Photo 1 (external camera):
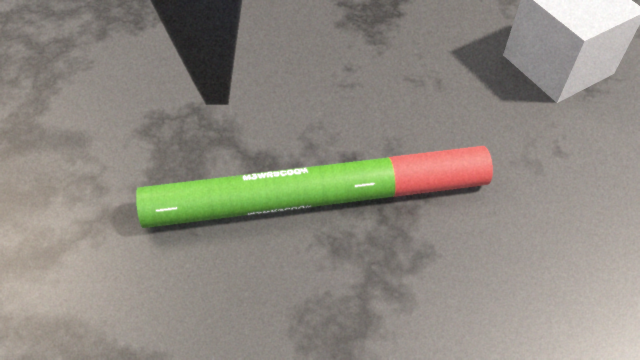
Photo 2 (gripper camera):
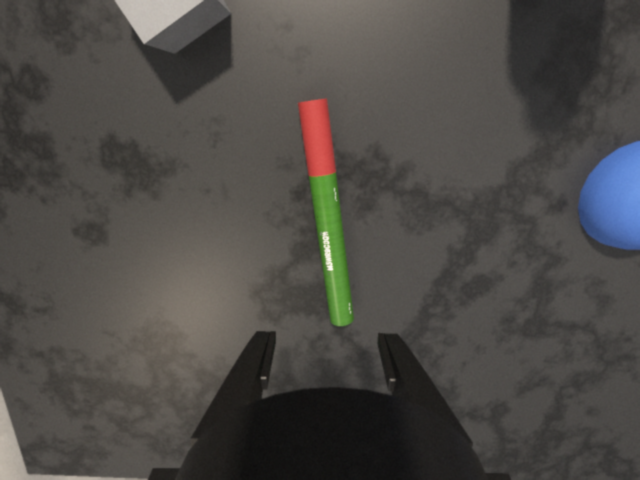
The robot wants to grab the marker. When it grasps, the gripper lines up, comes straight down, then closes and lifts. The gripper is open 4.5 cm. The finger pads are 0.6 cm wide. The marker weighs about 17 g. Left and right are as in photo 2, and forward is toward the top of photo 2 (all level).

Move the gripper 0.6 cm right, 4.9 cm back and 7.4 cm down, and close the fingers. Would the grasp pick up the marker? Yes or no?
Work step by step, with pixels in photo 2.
Open fingertips: (300, 331) and (366, 332)
Their height above the table: 1.1 cm
Way in: clear.
Between the pads: nothing. They close 0.4 cm to the side of it.
Answer: No

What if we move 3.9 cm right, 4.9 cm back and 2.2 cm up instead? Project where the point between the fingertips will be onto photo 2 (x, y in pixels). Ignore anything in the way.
(416, 463)

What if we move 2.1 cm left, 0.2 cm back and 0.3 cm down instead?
(280, 336)
